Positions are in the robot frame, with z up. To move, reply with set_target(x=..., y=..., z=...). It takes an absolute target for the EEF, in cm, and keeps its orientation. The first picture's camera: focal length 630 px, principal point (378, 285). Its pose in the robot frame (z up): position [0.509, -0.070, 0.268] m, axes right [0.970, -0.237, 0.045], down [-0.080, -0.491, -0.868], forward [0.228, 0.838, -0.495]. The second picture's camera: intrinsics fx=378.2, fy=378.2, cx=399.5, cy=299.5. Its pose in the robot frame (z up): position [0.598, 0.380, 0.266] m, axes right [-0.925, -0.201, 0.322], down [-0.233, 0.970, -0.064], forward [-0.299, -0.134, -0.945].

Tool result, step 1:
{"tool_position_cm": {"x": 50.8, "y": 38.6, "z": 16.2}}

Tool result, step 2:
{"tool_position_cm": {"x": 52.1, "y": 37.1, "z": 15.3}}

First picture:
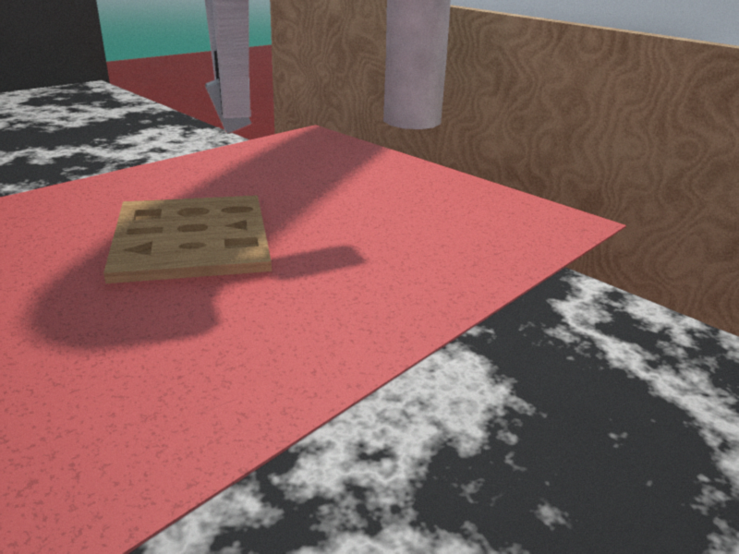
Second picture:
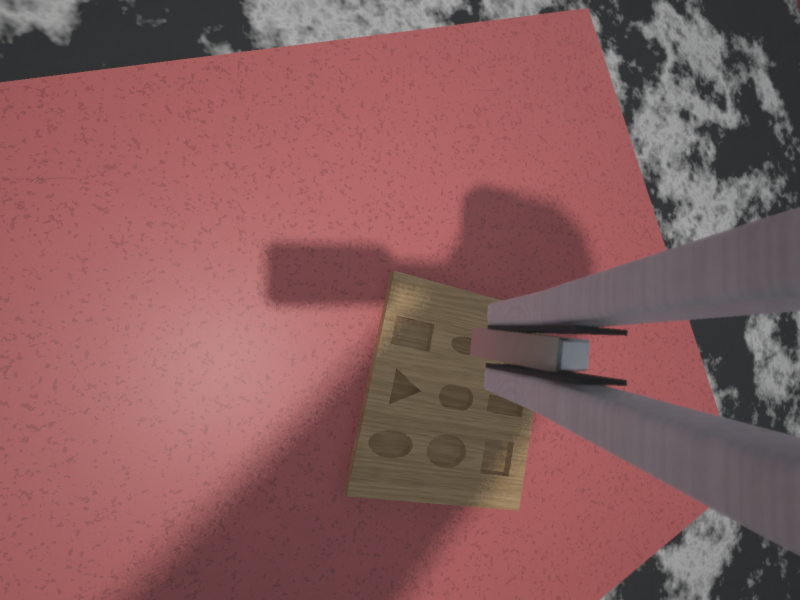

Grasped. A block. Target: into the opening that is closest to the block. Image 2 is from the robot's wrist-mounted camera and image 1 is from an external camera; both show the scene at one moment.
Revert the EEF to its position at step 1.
set_target(x=50.8, y=38.6, z=16.2)
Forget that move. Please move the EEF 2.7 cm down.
set_target(x=52.1, y=37.1, z=12.6)
